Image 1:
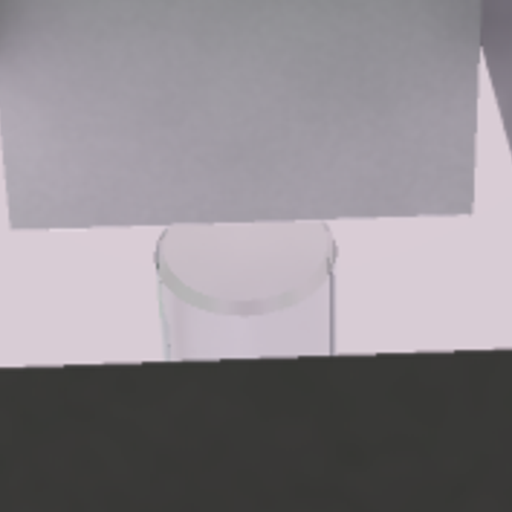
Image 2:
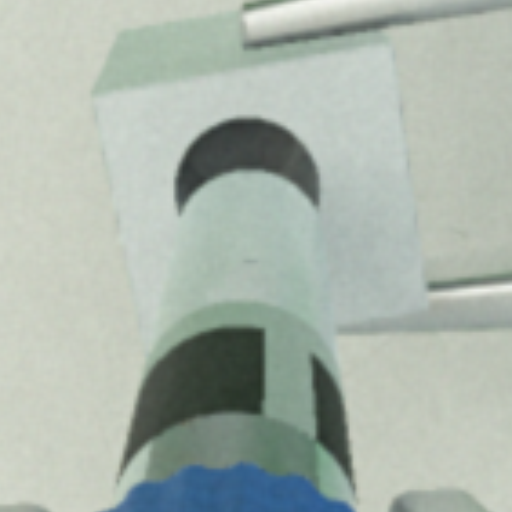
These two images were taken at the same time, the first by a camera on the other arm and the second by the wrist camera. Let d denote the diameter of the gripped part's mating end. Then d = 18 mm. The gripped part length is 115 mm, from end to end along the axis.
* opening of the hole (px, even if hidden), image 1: (212, 84)
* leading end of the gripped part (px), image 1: (245, 242)
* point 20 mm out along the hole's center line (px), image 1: (219, 261)
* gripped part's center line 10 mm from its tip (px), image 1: (248, 321)
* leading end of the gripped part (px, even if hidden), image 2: (249, 242)
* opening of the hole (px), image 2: (247, 191)
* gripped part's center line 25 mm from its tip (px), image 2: (246, 299)
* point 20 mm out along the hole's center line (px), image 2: (252, 223)
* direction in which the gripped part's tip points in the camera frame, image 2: [0.00, -0.41, 0.91]
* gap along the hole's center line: 18 mm
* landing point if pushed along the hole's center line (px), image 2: (245, 211)
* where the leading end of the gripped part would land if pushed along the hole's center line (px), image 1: (240, 79)
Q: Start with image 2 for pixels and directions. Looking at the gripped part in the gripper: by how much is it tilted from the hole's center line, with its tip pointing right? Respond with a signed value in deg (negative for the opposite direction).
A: 2
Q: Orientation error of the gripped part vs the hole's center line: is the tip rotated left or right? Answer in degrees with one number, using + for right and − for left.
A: 2
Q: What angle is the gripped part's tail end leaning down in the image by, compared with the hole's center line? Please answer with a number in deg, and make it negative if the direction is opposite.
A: 1
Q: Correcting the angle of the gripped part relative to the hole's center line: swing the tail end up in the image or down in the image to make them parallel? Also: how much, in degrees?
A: up, 1°
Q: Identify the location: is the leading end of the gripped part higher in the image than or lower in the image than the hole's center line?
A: lower
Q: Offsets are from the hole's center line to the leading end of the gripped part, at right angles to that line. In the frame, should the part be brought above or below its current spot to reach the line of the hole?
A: Above
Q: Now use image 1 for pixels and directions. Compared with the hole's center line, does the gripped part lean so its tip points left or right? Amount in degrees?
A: left, 1°
